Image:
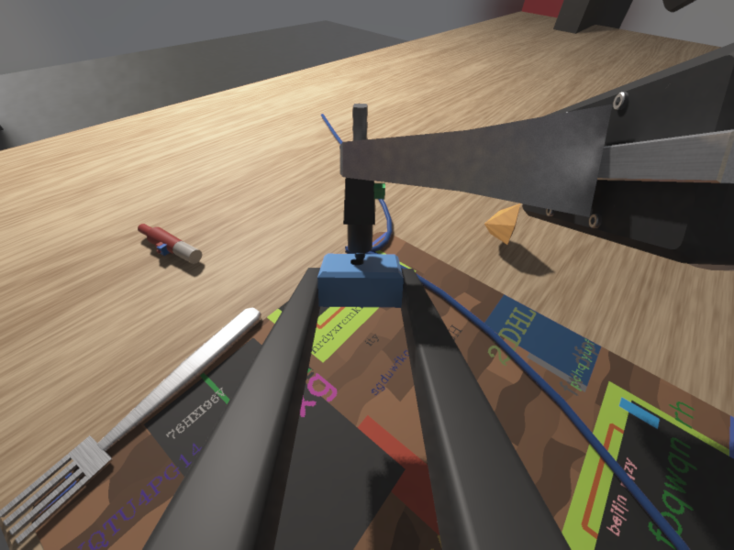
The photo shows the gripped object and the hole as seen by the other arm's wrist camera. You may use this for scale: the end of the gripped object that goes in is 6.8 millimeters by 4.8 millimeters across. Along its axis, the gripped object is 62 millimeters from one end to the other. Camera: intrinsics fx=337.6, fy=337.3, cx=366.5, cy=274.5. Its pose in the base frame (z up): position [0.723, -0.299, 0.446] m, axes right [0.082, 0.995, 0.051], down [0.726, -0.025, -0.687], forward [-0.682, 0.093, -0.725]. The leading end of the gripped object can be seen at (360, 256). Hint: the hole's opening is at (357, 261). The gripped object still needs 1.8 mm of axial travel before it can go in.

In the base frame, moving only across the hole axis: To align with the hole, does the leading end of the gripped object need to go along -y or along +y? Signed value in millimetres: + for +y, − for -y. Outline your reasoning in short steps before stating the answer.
Move right ≈ -1.4 mm, along [0.07, 1.00, 0.03]
Move farther from the camera ≈ -1.7 mm, along [-0.92, 0.08, -0.38]
y: -1.4 × 1.0 + -1.7 × 0.08 = -1.5 mm
Answer: -1.5
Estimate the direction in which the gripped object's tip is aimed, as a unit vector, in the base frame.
[0.21, 0.02, -0.98]
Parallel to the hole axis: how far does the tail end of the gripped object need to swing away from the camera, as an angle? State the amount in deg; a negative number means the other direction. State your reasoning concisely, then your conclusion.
If it were straight, the gripped object would be seen about 69° from end-on
It's seen about 58° from end-on
Its tail end leans 69 - 58 = 11° closer to the camera, so its tip points farther from the camera
Answer: 11
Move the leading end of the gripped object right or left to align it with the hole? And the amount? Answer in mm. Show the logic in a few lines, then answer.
Tip at (360, 256), hole at (357, 261)
Gap along the axis ≈ 1.8 mm
Pushed straight in, it lands at (360, 260)
Its miss has a component of 3.0 px right
Scale that way ≈ 2.2 px/mm
Offset = 3.0 / 2.2 = 1.4 mm
Answer: left, 1.4 mm
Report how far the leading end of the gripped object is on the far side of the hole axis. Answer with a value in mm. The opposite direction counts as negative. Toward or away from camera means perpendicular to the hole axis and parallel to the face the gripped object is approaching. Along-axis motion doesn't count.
1.7
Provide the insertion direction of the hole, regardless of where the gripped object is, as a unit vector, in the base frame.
[0.38, 0.00, -0.92]
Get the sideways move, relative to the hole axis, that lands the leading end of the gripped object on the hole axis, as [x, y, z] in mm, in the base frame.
[1.5, -1.5, 0.6]
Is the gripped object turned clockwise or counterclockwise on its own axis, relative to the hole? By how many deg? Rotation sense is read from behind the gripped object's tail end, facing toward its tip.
Can't tell exactly from this view: somewhere between 12° clockwise and 20° counterclockwise. I'd look again from closer, or from another side.
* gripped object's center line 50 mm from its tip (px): (360, 142)
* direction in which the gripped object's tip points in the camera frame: [-0.01, 0.82, 0.57]
